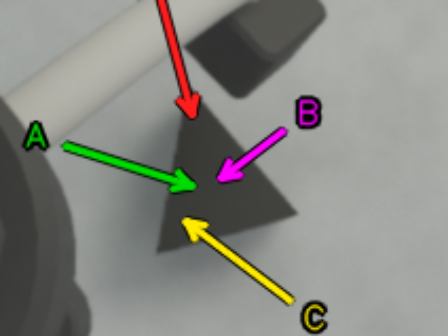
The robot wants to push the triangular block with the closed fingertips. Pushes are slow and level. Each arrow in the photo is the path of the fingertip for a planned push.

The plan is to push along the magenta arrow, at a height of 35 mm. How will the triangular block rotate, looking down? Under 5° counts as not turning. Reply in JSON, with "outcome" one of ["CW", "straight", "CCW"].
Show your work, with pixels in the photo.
The push goes from (283, 131) to (221, 178).
In the photo, it goes mostly left.
The center of mass is at (211, 188).
The push's line passes through the center of mass.
Pushing left, through the center of mass, slides it with almost no turn.
Answer: {"outcome": "straight"}
